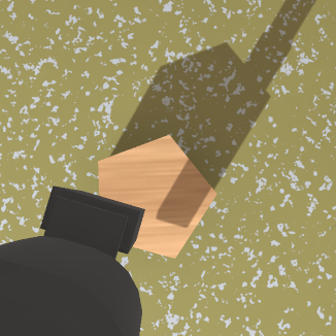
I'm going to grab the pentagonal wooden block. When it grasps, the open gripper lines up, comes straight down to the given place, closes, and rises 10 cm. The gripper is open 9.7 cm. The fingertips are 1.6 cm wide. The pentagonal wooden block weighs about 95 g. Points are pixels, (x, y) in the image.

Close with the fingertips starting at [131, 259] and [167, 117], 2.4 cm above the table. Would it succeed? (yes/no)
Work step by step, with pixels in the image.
Way in: clear.
The fingers overlap it by 1.5 cm from their tips.
Width at the pads: 7.4 cm
Once gripped, the pads press on it head-on.
Weight: about 95 g
Center of mass: [152, 197], 0.5 cm horizontally from the middle of where it's gripped
The pads can hold that.
Answer: yes
